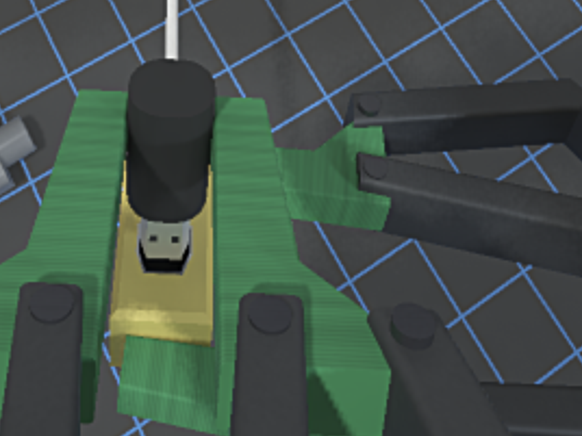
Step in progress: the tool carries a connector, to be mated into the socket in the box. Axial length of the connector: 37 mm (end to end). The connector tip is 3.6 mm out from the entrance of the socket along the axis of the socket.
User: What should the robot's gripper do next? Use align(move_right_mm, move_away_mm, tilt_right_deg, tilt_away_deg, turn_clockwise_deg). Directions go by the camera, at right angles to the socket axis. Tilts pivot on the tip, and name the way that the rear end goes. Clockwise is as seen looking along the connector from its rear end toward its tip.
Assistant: align(0.1, 0.3, 0, 0, 0)
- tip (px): (164, 237)
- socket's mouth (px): (164, 248)
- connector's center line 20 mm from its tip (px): (168, 162)
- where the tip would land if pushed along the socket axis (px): (163, 250)
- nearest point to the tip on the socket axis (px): (164, 236)
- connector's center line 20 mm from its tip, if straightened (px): (168, 162)
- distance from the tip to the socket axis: 0.3 mm
